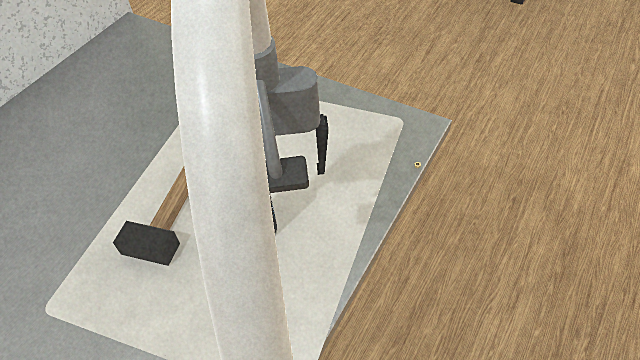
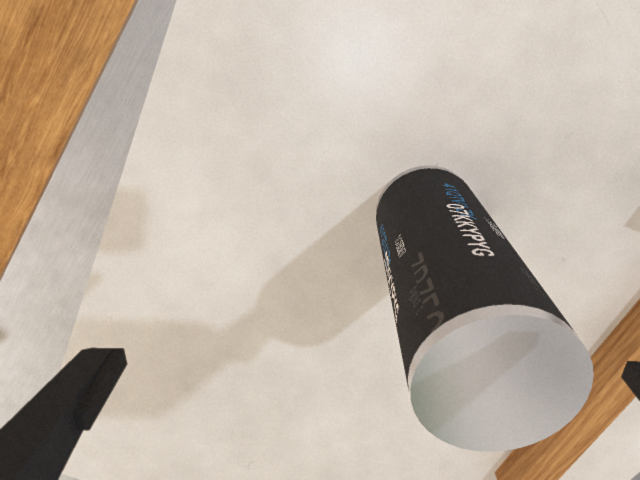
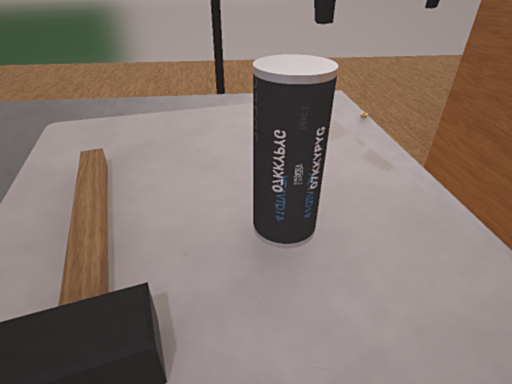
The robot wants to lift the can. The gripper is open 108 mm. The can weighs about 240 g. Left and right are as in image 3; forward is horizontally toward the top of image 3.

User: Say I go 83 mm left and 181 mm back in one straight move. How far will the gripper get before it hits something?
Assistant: All the way
